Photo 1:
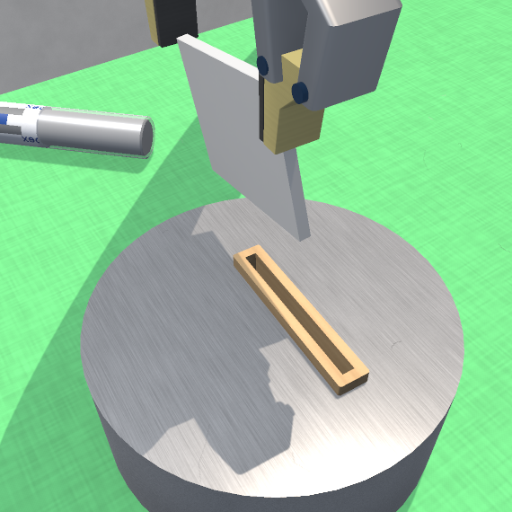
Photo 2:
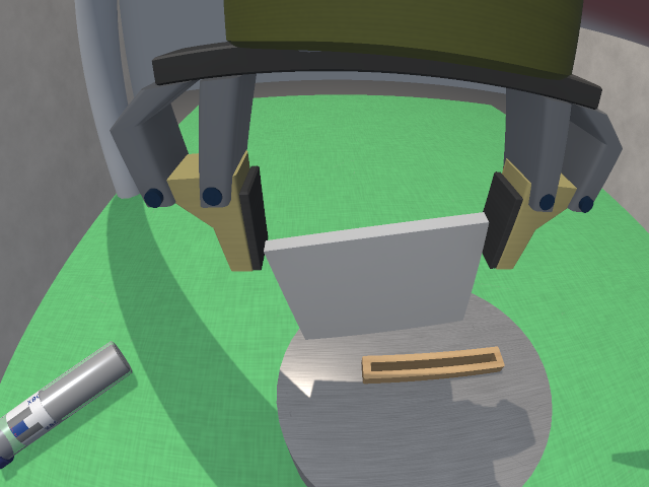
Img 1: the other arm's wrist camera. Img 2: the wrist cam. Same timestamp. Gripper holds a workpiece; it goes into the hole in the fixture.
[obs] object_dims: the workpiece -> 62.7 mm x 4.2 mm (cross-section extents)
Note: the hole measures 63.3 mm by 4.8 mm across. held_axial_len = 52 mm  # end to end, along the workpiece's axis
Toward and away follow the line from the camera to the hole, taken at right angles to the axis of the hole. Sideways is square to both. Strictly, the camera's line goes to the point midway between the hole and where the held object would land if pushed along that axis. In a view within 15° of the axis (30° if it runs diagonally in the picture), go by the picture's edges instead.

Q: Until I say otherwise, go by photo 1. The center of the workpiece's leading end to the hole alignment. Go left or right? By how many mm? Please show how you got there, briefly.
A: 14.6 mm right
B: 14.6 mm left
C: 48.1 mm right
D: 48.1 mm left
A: Bottom at [256, 199], hole at [295, 308]
Gap along the axis ≈ 28.7 mm
Pushed straight in, it lands at [256, 257]
Its miss has a component of 39.2 px left
Scale that way ≈ 2.69 px/mm
Offset = 39.2 / 2.69 = 14.6 mm
Answer: A
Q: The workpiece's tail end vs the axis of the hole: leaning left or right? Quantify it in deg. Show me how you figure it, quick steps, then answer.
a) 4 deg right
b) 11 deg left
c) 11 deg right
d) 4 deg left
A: Bottom at [256, 199]
50 mm back along its center line: [225, 64]
If it were straight, that would be at [255, 67]
The difference has a component of 30.9 px left
At about 3.33 px/mm, that's 30.9 / 3.33 = 9.3 mm
Its tail end leans asin(9.3 / 50) = 11° that way, so its bottom points right
Answer: b
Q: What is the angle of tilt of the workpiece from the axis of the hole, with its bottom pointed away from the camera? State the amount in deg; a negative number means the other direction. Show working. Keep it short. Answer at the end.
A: If it were straight, the workpiece would be seen about 51° from end-on
It's seen about 57° from end-on
Its tail end leans 57 - 51 = 6° away from the camera, so its bottom points towards the camera
Answer: -6
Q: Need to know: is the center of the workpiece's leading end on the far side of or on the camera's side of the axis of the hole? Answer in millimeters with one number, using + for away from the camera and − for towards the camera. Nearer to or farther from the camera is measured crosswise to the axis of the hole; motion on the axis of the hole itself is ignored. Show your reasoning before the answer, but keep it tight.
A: Photo 1: bottom at [256, 199], hole at [295, 308]
Photo 2: bottom at [384, 327], hole at [437, 363]
Let g be the gap along the axis, d the offset away from photo 1's camera, and s the offset to the right in photo 1
s ≈ -14.6 mm
In photo 1 it looks 37.4 mm out along the axis: 0.65 g + 0.76 d + 0.04 s = 37.4
In photo 2 it looks -24.8 mm across the axis (right is positive): -1.0 d - 0.04 s = -24.8
Solving: g = 28.8 mm, d = 25.4 mm
Answer: 25.4
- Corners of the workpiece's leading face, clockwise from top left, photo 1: [212, 170], [221, 165], [310, 236], [299, 242]
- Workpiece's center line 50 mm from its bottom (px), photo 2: [377, 236]
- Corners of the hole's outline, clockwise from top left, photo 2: [370, 362], [494, 353], [496, 360], [371, 371]
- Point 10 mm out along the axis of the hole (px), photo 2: [442, 351]
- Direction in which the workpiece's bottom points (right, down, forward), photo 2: [0.17, 0.69, 0.71]
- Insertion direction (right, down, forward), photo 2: [0.00, 0.77, 0.64]
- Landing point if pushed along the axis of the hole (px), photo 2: [375, 363]
